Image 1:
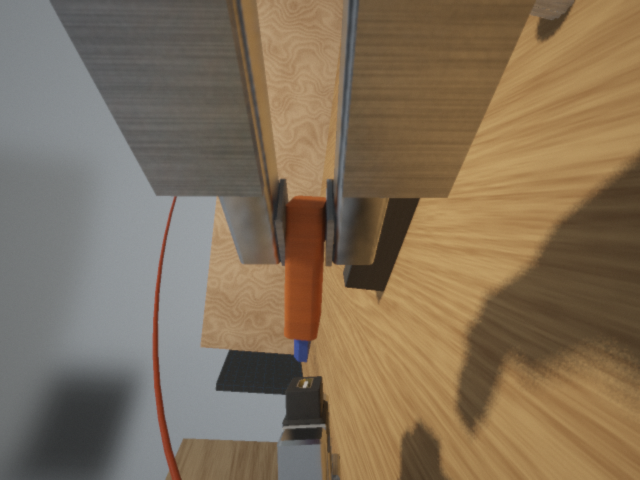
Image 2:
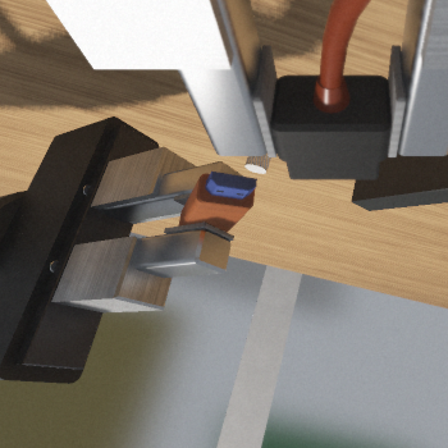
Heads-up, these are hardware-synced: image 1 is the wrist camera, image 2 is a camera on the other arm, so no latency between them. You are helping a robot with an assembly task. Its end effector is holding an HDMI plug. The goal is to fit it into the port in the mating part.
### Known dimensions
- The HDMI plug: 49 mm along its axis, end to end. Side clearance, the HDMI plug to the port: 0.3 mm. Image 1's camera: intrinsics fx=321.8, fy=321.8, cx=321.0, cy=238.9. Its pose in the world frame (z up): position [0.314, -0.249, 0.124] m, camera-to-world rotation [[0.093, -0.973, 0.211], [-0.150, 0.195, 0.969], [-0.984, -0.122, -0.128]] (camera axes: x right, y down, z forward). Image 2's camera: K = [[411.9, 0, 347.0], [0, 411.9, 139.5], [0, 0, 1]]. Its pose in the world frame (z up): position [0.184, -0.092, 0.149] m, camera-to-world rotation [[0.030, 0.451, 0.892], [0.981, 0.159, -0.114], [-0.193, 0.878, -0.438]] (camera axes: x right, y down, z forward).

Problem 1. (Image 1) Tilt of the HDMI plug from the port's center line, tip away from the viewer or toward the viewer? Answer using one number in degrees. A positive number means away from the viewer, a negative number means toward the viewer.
28
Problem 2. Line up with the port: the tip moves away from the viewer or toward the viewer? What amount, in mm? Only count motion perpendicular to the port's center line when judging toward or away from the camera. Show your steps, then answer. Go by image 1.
Image 1: tip at (303, 348), port at (305, 382)
Image 2: tip at (234, 181), port at (334, 158)
Let g be the gap along the axis, d the offset away from image 1's camera, and s the offset to the right in image 1
s ≈ -0.2 mm
In image 1 it looks 10.4 mm out along the axis: 0.97 g + 0.22 d = 10.4
In image 2 it looks -30.9 mm across the axis (right is positive): 0.99 d + 0.16 s = -30.9
Solving: g = 17.8 mm, d = -31.2 mm
Answer: 31.2 mm away
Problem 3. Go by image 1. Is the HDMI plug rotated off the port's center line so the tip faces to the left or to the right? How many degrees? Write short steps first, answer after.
Tip at (303, 348)
30 mm back along its center line: (305, 263)
If it were straight, that would be at (298, 258)
The difference has a component of 6.2 px to the right
At about 3.08 px/mm, that's 6.2 / 3.08 = 2.0 mm
Its back end leans asin(2.0 / 30) = 4° that way, so its tip points to the left
Answer: 4° left
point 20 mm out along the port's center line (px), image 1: (302, 333)
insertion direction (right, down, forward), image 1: [0.06, 0.98, -0.19]
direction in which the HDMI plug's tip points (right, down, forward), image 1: [-0.04, 0.95, 0.30]
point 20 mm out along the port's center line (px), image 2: (336, 194)
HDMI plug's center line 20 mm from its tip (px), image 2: (219, 201)
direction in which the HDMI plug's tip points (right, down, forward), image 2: [0.47, -0.41, -0.78]
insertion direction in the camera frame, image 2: [0.00, -0.58, -0.81]
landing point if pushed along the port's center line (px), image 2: (219, 148)
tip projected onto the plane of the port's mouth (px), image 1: (305, 407)
